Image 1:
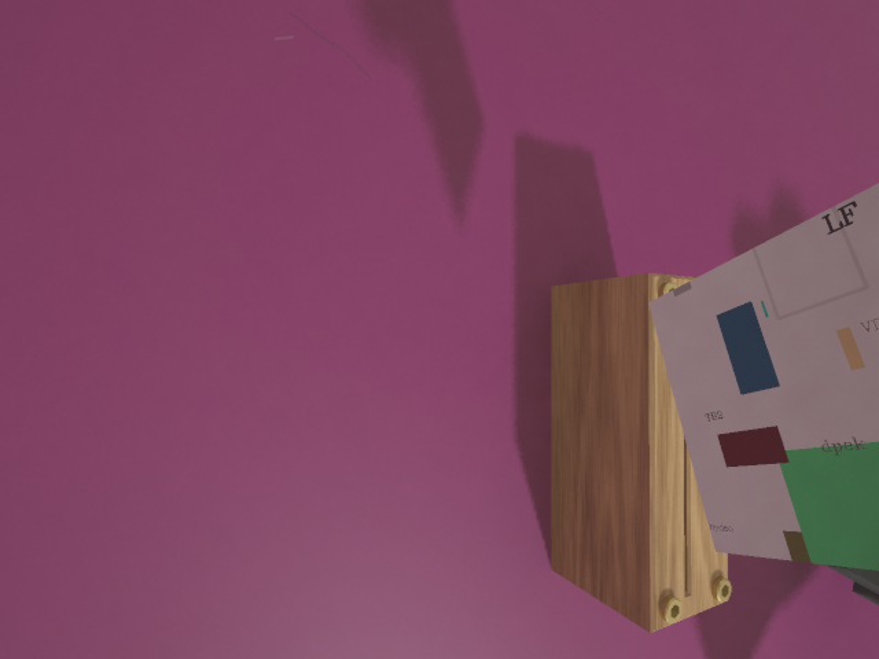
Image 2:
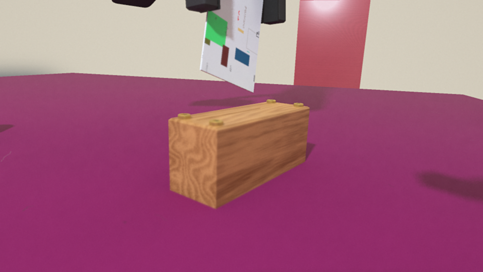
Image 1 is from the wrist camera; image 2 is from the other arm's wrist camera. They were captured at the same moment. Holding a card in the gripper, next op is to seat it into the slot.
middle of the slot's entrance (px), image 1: [687, 490]
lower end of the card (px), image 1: [680, 417]
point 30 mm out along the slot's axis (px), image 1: [819, 531]
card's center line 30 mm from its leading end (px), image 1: [821, 389]
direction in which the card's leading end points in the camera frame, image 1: [-0.32, 0.32, 0.89]
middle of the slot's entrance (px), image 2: [233, 113]
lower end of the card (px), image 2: [229, 82]
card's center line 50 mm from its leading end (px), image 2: [237, 7]
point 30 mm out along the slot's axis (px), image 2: [234, 57]
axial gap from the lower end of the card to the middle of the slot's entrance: 14 mm
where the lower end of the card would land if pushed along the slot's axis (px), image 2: [228, 104]
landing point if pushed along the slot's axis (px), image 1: [628, 409]

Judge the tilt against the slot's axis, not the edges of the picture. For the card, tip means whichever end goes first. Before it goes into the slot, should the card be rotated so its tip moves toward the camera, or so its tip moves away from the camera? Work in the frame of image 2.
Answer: It should be rotated so its tip moves away from the camera.

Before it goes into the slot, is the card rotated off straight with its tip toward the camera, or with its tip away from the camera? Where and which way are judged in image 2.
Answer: It's rotated with its tip toward the camera.

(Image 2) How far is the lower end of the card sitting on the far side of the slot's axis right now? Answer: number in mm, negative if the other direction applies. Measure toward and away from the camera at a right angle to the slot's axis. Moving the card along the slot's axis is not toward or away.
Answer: 32

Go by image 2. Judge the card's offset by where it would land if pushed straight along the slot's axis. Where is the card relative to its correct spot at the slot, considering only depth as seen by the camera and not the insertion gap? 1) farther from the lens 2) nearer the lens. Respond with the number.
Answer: 1

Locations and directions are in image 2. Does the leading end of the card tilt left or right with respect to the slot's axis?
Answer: left

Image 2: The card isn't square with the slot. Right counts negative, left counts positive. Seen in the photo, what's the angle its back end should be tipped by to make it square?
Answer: 4.9°

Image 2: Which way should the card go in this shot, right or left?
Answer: It should go right.

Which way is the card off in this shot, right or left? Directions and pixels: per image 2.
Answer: It's off to the left.

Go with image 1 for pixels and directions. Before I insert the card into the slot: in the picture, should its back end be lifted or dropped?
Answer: Dropped
